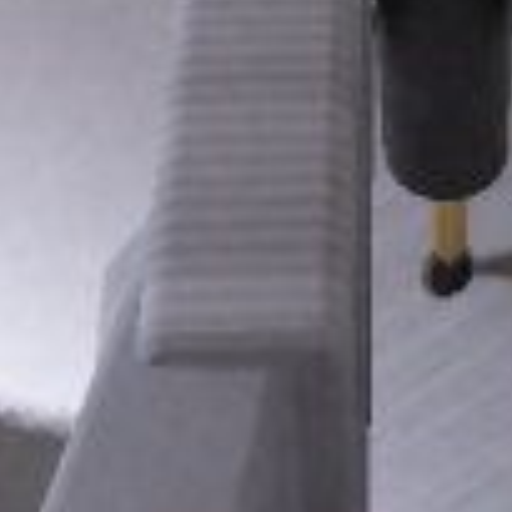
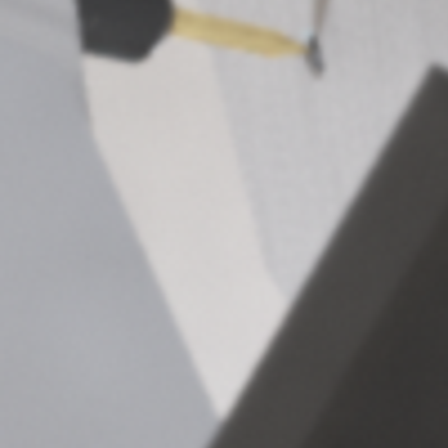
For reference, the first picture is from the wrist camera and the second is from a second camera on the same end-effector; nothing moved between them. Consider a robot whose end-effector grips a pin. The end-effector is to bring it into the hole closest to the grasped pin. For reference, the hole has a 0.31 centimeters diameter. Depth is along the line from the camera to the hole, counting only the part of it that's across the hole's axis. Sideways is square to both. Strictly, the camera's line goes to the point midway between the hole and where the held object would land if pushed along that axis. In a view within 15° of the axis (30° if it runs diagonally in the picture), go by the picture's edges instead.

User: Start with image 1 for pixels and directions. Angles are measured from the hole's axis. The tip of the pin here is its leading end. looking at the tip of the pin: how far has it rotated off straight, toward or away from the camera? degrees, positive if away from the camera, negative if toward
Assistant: +19°
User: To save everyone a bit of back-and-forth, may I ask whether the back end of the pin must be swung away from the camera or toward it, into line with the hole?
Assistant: Away
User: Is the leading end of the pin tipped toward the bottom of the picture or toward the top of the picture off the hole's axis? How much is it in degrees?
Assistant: 20 degrees down
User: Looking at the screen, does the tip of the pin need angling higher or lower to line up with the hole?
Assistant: Higher
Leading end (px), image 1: (449, 266)
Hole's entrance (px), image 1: (447, 270)
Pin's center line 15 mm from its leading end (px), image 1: (446, 146)
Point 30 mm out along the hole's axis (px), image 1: (189, 52)
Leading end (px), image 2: (309, 51)
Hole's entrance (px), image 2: (312, 54)
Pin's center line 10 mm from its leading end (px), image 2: (198, 26)
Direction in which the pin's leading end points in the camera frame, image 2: [0.87, 0.22, 0.43]
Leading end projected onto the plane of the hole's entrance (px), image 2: (312, 50)
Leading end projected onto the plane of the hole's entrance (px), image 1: (451, 267)
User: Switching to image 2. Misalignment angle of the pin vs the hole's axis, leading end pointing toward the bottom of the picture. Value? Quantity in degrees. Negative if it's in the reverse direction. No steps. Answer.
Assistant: 21
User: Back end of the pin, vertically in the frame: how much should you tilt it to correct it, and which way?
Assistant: 21°, down
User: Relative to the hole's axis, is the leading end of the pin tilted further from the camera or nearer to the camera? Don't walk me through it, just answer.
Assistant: Further
